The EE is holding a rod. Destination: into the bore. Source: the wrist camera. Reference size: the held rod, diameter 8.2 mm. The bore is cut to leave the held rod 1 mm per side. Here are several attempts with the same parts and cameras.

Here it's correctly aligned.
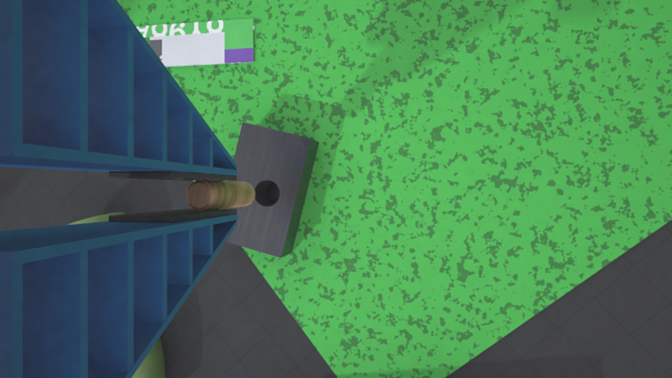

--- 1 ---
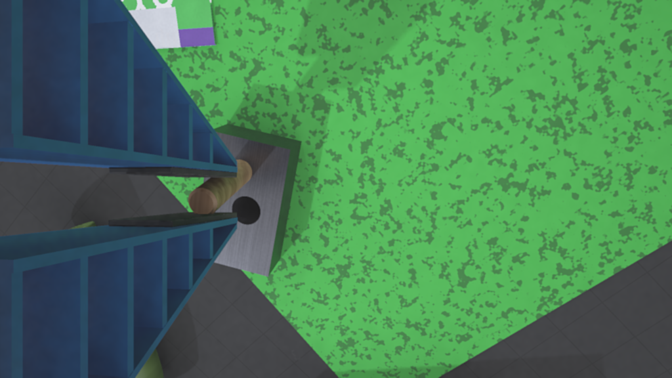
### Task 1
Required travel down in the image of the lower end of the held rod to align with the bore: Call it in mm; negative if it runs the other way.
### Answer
13.9
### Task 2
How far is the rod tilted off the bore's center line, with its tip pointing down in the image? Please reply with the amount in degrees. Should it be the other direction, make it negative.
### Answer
-1.6

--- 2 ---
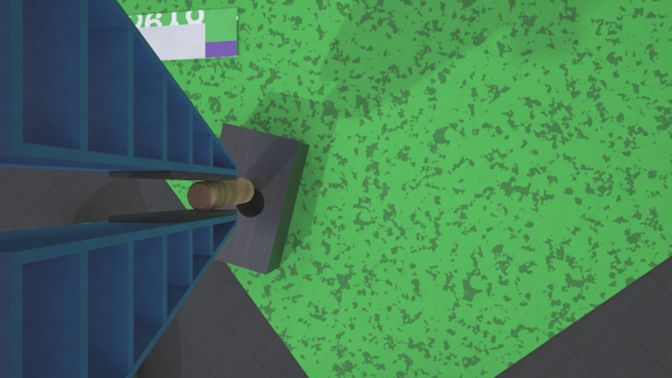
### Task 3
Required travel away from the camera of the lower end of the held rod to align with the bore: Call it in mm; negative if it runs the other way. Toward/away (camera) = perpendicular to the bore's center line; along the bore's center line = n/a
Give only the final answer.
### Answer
-0.8
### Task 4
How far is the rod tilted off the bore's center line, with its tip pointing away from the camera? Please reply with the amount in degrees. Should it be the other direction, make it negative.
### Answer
1.1
